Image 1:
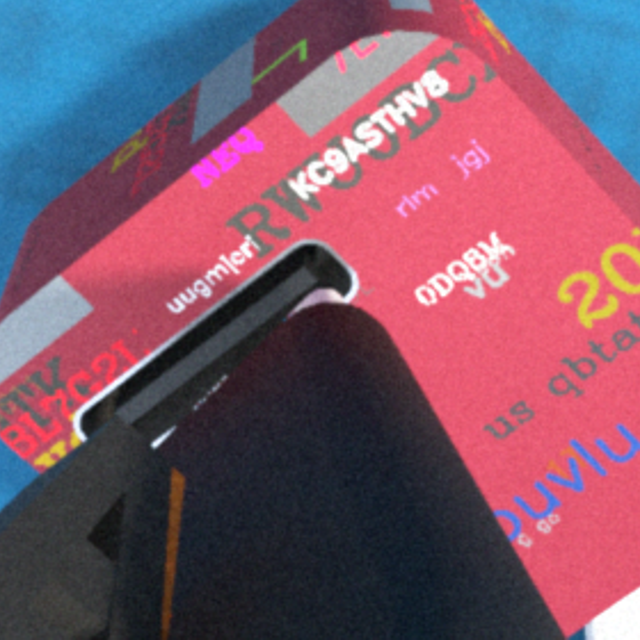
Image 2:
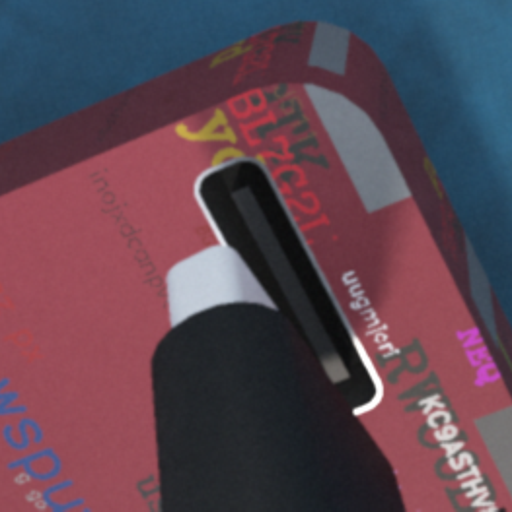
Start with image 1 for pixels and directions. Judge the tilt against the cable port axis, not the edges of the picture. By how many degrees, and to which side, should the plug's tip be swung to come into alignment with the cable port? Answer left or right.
5 degrees, right
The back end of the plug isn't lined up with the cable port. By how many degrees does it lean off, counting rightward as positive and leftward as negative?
+5°
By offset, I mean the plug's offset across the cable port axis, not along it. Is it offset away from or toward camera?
Away
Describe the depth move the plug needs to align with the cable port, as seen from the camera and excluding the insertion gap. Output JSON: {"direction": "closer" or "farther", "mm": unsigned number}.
{"direction": "closer", "mm": 1}
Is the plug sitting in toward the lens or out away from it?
out
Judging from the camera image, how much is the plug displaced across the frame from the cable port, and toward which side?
1 mm toward the right
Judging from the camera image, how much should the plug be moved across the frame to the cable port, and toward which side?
1 mm toward the left
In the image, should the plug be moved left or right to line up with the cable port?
Left
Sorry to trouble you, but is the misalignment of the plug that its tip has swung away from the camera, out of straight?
Yes
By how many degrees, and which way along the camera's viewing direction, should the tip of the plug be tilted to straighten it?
19° toward the camera
